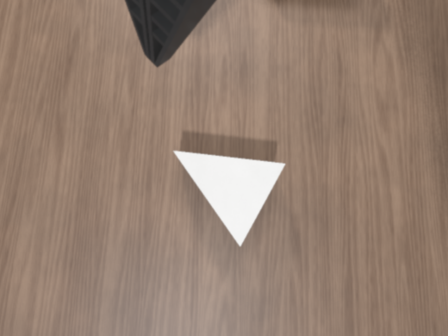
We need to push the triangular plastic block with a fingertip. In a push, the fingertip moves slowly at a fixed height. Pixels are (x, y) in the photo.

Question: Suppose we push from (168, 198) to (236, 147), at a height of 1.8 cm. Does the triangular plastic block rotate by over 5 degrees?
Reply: Yes.
